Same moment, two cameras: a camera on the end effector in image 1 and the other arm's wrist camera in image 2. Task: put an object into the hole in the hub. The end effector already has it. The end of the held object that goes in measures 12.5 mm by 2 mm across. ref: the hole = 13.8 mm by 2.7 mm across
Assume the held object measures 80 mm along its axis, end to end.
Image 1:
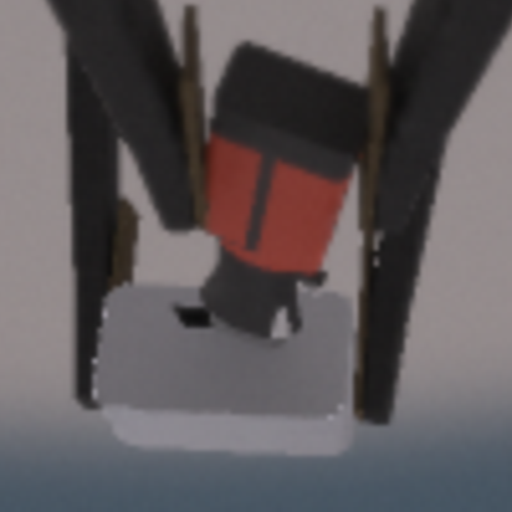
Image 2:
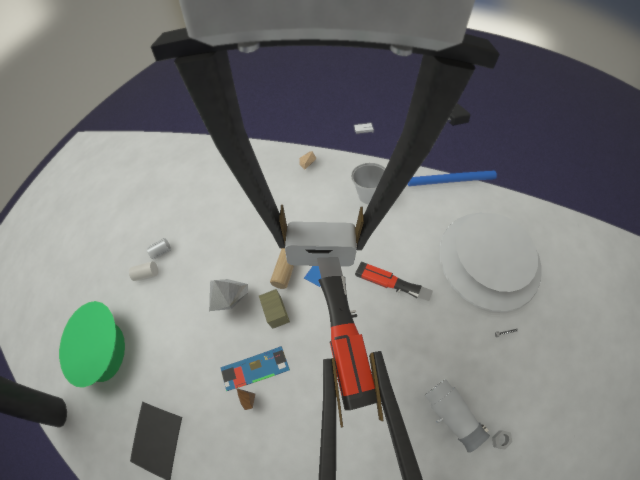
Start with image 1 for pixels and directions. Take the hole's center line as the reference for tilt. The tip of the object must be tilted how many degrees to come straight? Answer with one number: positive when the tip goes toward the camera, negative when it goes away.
+11°
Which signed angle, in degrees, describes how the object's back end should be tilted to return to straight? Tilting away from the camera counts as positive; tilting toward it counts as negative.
+11°
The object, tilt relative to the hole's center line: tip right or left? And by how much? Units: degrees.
left, 9°
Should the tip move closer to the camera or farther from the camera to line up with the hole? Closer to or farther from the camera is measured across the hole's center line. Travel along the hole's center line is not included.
farther
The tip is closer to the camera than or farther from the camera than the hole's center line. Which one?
closer
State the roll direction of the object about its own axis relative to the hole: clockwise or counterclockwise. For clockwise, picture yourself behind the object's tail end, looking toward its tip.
clockwise
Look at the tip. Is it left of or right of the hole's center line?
right
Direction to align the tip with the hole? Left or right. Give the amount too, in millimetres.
left, 3 mm
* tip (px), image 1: (244,333)
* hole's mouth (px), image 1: (219,317)
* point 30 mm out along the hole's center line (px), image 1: (183,222)
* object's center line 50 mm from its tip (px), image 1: (272,207)
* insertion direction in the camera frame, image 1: [0.14, 0.52, 0.84]
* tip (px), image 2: (327,258)
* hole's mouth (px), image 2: (318,251)
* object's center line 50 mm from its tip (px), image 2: (348,348)
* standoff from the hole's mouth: 2 mm
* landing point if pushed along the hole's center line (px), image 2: (327,255)
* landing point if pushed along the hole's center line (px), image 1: (246,339)
